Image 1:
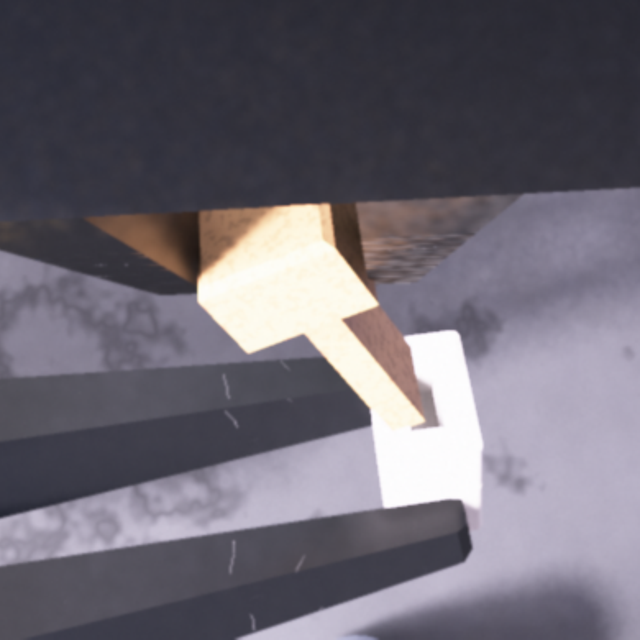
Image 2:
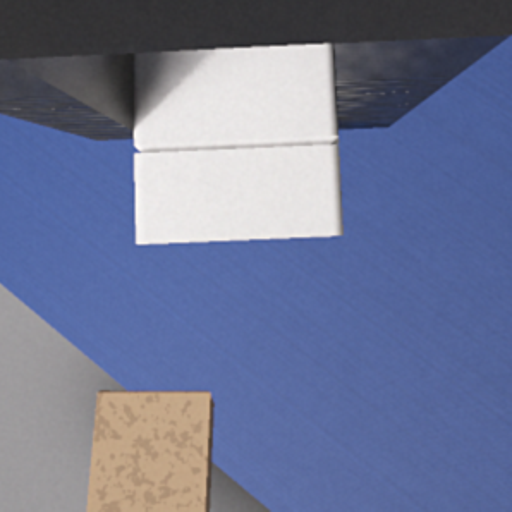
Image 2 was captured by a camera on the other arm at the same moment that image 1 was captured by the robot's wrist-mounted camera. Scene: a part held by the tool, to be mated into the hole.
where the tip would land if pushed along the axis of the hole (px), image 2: (153, 242)
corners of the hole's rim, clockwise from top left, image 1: (399, 363), (432, 359), (444, 427), (410, 431)
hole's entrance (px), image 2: (244, 238)
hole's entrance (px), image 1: (421, 394)
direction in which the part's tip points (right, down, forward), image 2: [0.01, -0.85, 0.52]
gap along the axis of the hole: 16.3 mm
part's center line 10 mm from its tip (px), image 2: (150, 493)

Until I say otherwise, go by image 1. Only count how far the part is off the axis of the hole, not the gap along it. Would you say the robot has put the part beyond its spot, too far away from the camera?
No

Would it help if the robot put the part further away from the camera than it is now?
Yes
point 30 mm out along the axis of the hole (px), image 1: (415, 269)
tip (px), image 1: (403, 389)

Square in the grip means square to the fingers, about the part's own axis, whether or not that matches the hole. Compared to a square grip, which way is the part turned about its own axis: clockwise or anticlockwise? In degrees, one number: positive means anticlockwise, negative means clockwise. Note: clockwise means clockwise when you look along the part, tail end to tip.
5
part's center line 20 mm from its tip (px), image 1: (343, 317)

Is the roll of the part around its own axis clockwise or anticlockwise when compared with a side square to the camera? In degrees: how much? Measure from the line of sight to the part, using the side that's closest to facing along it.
clockwise, 25°
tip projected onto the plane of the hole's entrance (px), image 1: (407, 452)

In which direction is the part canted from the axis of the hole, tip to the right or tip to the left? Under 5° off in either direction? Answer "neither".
right

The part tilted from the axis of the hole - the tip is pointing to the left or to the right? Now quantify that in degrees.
right, 20°
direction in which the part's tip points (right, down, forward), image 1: [0.40, 0.61, 0.68]
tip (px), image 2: (156, 395)

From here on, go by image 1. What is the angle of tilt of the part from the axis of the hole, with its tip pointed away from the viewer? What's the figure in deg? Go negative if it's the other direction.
4

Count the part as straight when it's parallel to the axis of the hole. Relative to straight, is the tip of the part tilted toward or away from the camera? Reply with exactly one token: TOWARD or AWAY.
AWAY

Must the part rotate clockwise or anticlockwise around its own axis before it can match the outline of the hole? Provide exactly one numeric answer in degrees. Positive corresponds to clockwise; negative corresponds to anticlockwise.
0

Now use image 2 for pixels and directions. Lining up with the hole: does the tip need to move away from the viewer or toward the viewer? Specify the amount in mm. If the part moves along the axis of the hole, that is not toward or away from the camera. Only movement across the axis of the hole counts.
away, 2.5 mm
